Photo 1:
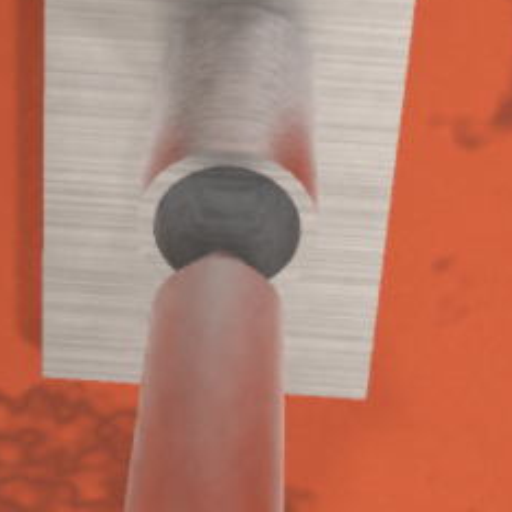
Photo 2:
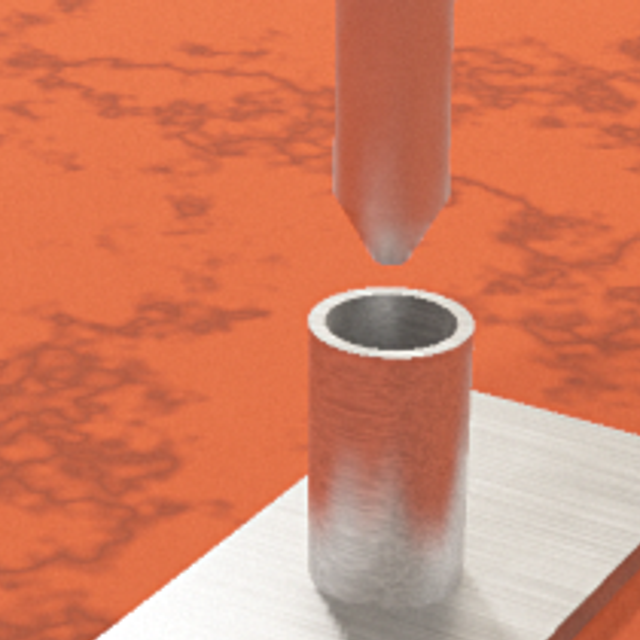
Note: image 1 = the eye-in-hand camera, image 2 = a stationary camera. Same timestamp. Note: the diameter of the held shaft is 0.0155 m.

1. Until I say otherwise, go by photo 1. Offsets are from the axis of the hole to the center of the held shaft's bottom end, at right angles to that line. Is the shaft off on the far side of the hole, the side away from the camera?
No
